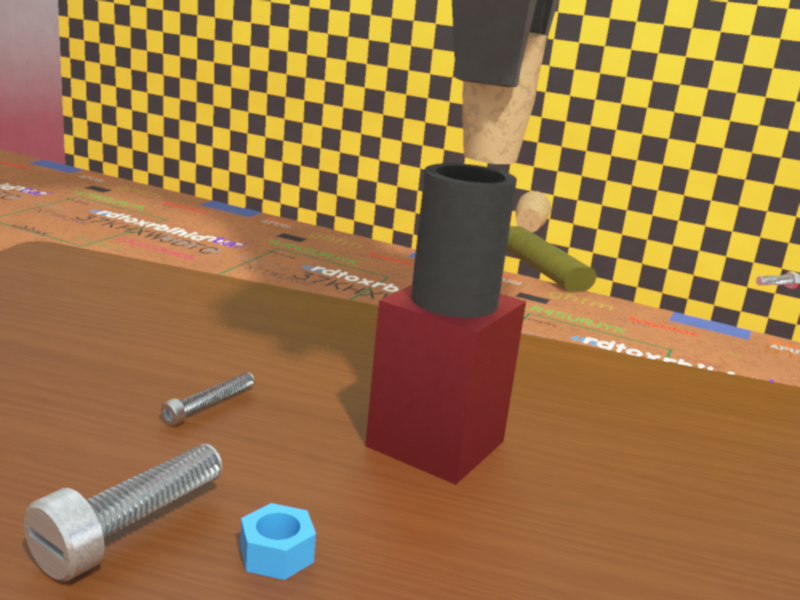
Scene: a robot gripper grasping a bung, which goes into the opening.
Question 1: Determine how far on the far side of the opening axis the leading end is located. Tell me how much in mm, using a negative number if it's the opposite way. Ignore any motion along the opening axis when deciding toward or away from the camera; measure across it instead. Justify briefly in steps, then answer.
Leading end at (489, 157), opening at (470, 173)
Gap along the axis ≈ 7.5 mm
Pushed straight in, it lands at (486, 181)
Its miss has a component of 5.4 px nearer to the camera
Scale that way ≈ 0.69 px/mm
Offset = 5.4 / 0.69 = 7.8 mm
Final answer: -7.8
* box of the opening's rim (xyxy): [436, 165, 505, 182]
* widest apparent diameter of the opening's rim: 70 px
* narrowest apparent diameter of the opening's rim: 15 px
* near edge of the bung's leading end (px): (489, 163)
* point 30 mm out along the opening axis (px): (483, 79)
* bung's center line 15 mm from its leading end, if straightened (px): (496, 109)
